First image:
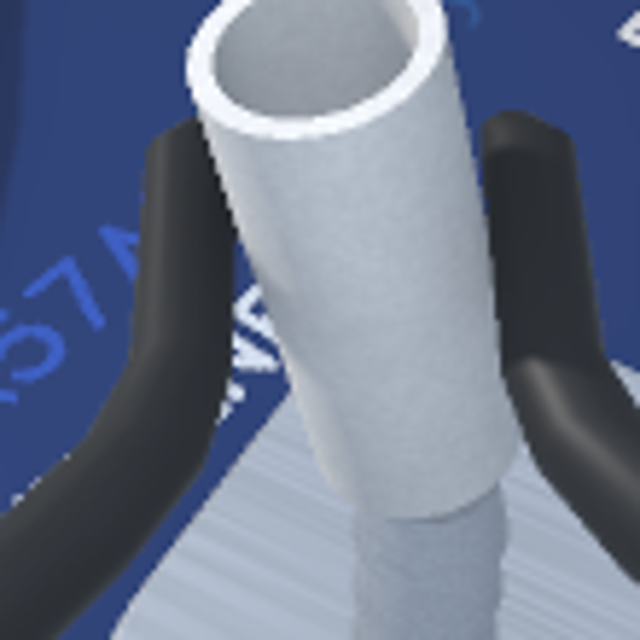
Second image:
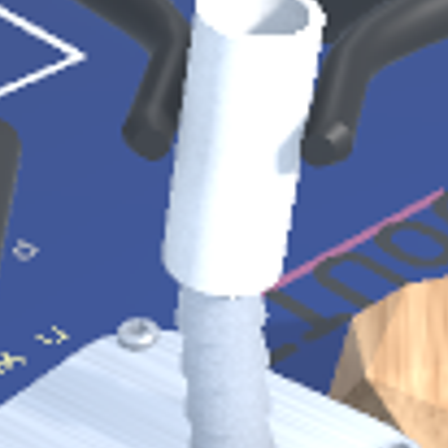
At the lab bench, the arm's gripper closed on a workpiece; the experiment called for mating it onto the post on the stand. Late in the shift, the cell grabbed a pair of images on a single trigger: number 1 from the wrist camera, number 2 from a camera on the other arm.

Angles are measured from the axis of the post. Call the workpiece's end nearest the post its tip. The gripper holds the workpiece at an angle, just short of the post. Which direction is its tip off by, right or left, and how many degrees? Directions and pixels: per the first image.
Right, 11 degrees
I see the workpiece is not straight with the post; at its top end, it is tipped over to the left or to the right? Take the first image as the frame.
It is tipped to the left.
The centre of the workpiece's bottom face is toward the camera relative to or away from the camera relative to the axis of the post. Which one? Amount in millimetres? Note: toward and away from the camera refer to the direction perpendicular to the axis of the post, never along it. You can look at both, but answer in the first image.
away, 1 mm
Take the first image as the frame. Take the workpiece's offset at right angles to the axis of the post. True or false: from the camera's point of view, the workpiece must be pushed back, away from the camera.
False
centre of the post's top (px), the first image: (433, 470)
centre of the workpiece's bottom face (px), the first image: (419, 430)
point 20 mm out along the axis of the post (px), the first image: (444, 264)
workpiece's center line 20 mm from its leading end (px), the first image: (363, 225)
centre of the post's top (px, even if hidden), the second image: (217, 273)
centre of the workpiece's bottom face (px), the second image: (222, 262)
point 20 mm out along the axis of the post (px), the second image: (205, 128)
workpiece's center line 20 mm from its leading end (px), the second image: (243, 119)
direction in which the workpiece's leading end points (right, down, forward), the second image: [-0.18, 0.82, 0.54]
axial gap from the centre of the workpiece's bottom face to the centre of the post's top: 2 mm
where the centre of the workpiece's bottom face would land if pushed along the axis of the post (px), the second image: (223, 279)
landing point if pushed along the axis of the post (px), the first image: (418, 453)
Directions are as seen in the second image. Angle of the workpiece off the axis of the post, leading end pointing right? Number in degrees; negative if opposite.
-11
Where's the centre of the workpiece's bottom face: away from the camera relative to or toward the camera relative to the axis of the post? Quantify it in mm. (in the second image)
toward, 1 mm
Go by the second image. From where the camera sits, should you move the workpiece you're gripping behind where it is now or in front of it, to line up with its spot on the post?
Behind
